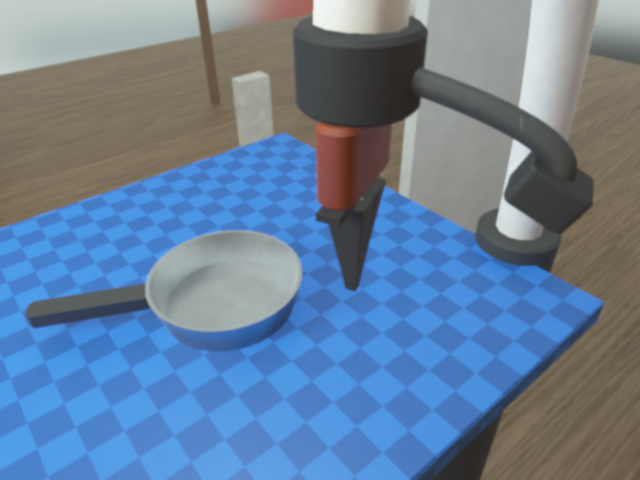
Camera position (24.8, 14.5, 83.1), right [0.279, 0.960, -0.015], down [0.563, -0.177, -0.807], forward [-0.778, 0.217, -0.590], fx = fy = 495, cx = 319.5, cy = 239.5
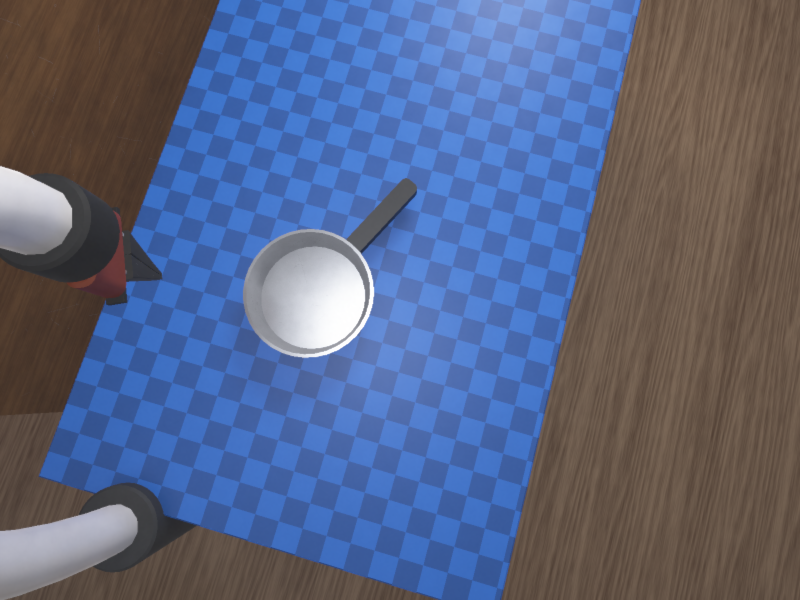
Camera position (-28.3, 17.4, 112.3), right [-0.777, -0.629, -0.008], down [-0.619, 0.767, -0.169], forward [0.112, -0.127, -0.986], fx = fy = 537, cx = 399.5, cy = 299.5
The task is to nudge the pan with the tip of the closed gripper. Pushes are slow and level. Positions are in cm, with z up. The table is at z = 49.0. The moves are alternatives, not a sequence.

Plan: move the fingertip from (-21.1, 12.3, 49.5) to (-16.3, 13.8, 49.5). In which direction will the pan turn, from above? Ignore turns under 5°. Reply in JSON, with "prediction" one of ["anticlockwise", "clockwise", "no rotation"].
{"prediction": "no rotation"}

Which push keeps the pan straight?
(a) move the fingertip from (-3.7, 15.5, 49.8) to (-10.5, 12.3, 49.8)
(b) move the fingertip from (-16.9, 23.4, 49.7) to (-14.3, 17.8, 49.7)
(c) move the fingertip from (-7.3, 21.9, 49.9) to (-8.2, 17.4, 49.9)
(b)

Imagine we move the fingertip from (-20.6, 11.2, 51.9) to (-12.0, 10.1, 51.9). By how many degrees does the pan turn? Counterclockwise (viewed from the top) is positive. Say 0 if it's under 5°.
33

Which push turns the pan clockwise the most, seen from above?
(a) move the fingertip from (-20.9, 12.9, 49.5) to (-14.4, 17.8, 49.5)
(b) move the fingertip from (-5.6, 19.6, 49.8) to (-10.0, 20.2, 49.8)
(a)

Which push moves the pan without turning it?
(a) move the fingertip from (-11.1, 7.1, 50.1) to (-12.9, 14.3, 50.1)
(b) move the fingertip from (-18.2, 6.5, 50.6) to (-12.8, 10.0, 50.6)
(a)

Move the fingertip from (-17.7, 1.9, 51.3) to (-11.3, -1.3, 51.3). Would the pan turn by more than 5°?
Yes.

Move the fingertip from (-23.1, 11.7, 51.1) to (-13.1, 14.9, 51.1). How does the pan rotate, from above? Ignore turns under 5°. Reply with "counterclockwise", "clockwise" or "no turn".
no turn

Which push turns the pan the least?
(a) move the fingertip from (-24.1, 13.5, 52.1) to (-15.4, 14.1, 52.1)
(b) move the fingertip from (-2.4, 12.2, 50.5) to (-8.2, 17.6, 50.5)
(a)

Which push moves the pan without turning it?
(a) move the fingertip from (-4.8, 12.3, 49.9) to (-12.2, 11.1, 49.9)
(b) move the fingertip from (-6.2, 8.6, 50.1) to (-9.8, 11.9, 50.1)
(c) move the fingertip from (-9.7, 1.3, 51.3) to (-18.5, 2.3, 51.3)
(b)
